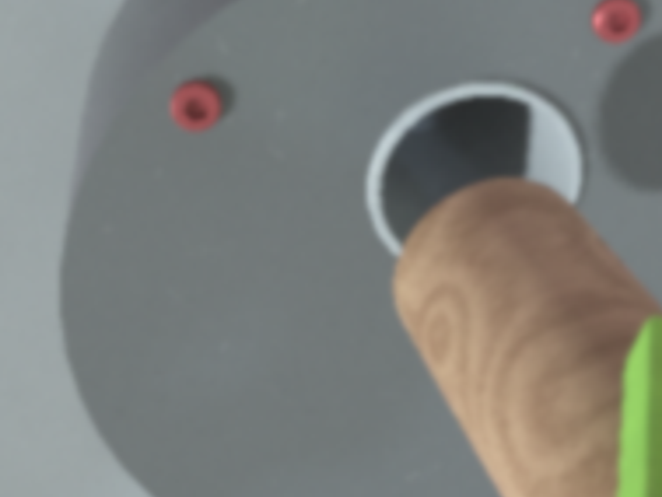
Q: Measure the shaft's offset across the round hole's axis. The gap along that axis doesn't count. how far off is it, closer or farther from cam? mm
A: closer, 2.8 mm
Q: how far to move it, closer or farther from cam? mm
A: farther, 2.8 mm
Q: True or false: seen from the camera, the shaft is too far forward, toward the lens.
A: True
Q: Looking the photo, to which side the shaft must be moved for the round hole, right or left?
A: Right
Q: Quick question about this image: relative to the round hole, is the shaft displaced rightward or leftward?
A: It's displaced leftward.
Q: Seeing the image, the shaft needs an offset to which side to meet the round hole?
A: The right
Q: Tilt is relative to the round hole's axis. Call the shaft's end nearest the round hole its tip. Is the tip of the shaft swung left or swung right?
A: It's swung left.
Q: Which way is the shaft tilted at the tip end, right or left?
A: Left
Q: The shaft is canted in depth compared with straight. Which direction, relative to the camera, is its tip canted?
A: Toward the camera
